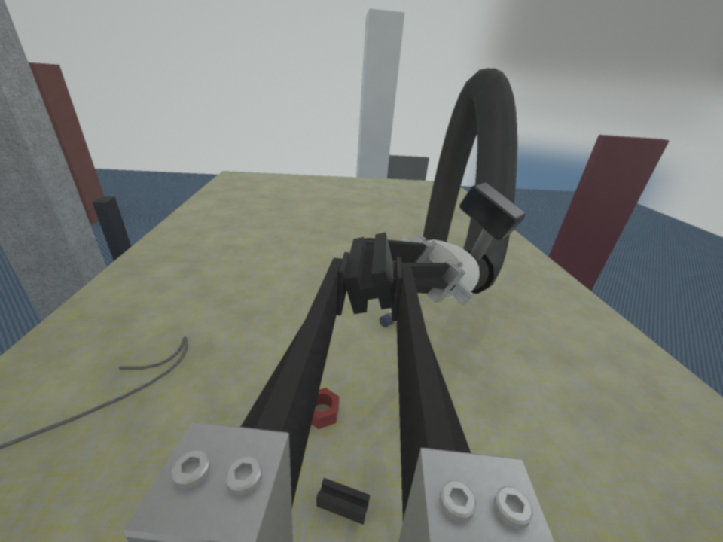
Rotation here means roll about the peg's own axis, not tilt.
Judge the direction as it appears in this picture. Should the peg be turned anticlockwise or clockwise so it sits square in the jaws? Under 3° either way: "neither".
Clockwise

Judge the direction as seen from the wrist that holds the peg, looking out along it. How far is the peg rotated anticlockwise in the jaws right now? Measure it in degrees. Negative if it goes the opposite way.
18

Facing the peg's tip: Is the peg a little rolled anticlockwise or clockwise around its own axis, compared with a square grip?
Clockwise
